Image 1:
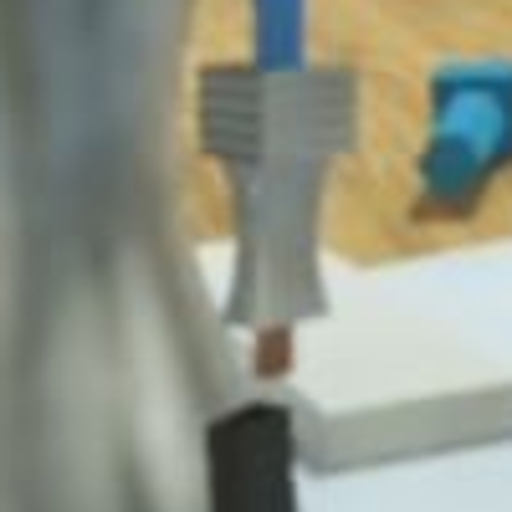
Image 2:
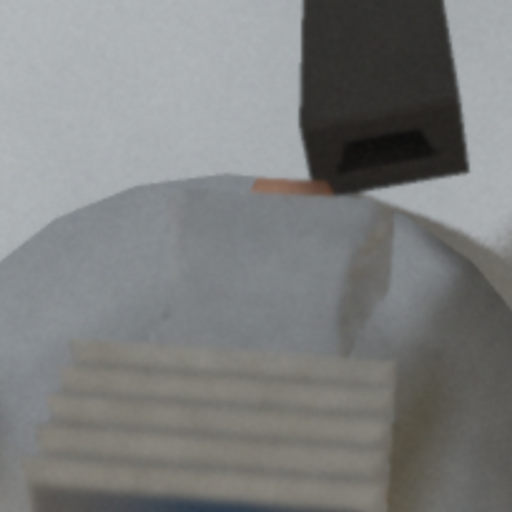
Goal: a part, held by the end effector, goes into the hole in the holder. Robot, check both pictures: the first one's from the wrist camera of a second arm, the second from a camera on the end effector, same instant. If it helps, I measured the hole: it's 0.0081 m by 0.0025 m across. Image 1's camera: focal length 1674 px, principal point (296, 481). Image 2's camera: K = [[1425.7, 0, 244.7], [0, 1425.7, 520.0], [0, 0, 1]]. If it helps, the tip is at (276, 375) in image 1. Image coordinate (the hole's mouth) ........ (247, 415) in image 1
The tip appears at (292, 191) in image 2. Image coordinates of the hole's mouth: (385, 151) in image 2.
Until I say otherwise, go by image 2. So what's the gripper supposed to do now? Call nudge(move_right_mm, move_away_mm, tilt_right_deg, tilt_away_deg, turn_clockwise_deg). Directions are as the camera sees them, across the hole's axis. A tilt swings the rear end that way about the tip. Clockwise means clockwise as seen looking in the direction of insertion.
nudge(7.2, -1.1, 5, 0, -12)
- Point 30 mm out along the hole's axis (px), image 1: (233, 209)
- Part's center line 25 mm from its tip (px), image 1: (277, 203)
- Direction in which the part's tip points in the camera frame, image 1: [-0.01, 0.95, 0.32]
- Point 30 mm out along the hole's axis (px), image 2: (401, 374)
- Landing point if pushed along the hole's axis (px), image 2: (293, 168)
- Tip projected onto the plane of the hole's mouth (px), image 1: (277, 399)

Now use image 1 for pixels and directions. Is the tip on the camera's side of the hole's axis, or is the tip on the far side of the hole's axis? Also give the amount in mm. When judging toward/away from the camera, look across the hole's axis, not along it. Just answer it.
5.7 mm to the far side

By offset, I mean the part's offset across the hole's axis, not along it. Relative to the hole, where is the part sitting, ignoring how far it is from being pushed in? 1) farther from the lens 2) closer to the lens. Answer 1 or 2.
1
